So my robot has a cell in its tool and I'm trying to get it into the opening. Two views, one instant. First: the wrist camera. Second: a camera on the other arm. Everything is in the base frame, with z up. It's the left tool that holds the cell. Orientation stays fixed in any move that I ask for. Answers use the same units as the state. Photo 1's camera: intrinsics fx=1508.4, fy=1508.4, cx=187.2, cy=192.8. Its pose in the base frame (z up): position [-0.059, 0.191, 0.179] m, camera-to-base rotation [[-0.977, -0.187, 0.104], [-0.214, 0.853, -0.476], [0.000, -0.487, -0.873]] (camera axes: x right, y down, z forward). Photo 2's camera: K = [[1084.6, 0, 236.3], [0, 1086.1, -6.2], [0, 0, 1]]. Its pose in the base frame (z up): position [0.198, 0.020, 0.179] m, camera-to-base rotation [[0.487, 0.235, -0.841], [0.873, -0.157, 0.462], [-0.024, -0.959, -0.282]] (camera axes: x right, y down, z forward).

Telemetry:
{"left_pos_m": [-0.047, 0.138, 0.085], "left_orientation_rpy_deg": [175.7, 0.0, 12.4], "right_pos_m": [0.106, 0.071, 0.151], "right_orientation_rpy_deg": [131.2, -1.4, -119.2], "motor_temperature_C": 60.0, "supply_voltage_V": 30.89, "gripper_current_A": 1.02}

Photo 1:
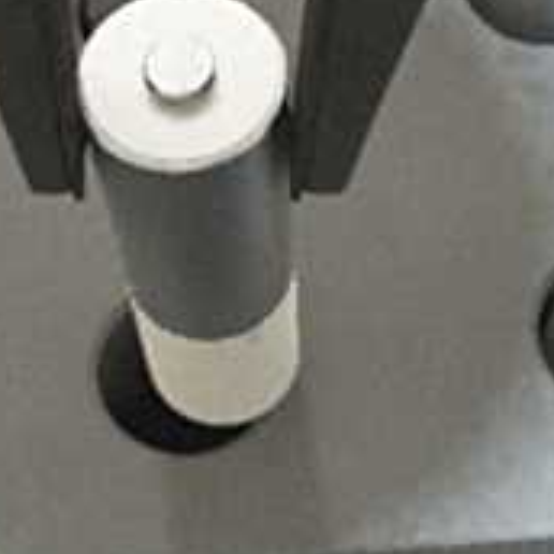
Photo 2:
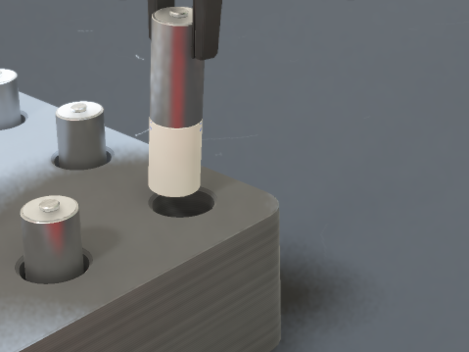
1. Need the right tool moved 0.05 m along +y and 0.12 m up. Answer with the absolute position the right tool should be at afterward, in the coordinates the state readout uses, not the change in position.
[0.106, 0.121, 0.271]
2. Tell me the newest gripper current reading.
1.02 A
